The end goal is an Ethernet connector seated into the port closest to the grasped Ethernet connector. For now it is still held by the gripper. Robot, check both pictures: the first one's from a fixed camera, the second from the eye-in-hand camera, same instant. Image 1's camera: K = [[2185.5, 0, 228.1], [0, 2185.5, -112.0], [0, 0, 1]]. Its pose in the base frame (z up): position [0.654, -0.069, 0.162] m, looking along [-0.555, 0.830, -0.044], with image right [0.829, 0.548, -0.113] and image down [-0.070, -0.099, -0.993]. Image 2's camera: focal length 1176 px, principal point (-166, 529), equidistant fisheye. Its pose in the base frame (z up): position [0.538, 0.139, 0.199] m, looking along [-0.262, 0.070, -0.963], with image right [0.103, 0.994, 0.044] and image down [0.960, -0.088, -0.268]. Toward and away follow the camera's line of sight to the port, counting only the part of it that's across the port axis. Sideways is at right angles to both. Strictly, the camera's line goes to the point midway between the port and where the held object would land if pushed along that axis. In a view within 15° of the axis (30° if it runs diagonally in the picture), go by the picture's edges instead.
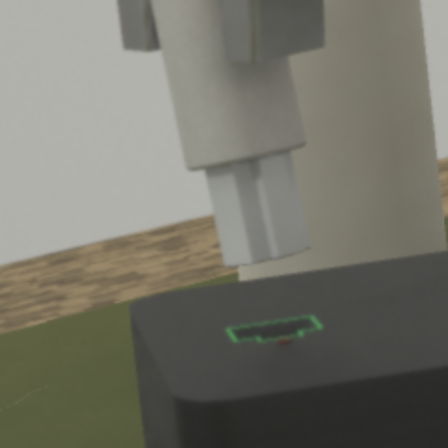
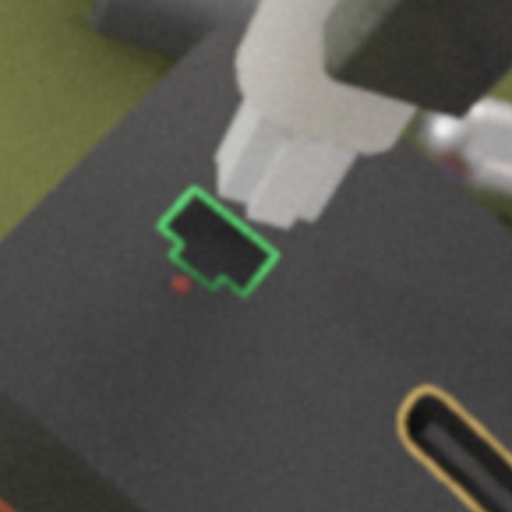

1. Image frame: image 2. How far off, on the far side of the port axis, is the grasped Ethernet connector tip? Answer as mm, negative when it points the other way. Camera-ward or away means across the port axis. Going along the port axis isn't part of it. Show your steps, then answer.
Image 2: bottom at (265, 188), port at (218, 240)
Image 1: bottom at (268, 258), port at (273, 328)
Let g be the gap along the axis, d the offset away from image 2's camera, and s the offset to the right in image 2
s ≈ 1.0 mm
In image 2 it looks 8.1 mm out along the axis: 0.59 g + 0.81 d = 8.1
In image 1 it looks 10.3 mm out along the axis: 0.97 g + 0.24 d + 0.06 s = 10.3
Solving: g = 9.9 mm, d = 2.8 mm
Final answer: 2.8
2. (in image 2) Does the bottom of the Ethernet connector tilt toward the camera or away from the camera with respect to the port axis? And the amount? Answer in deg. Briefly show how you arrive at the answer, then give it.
If it were straight, the Ethernet connector would be seen about 40° from end-on
It's seen about 49° from end-on
Its top leans 49 - 40 = 9° away from the camera, so its bottom points toward the camera
Final answer: 9° toward
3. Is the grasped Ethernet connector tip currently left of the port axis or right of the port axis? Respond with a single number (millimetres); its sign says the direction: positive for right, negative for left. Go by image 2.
1.0
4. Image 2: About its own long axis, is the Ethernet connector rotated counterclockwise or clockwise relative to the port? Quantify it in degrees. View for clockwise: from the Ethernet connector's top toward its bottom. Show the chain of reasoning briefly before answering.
Across its bottom, its midline runs from (217, 175) to (310, 201)
Matched to the port, that would run from (223, 159) to (306, 219)
So it's rolled about 31° counterclockwise
Final answer: 31° counterclockwise
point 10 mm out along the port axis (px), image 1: (266, 262)
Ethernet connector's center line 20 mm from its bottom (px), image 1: (240, 126)
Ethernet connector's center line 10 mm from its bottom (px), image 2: (298, 129)
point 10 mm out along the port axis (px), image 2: (247, 198)
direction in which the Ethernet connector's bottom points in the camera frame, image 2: [-0.09, 0.42, 0.90]
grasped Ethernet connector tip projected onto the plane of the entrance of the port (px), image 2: (235, 230)
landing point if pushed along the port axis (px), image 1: (275, 323)
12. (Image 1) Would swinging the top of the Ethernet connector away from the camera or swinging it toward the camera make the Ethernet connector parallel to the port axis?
toward
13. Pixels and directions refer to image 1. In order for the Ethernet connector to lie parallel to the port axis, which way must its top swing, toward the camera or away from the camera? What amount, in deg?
8° toward
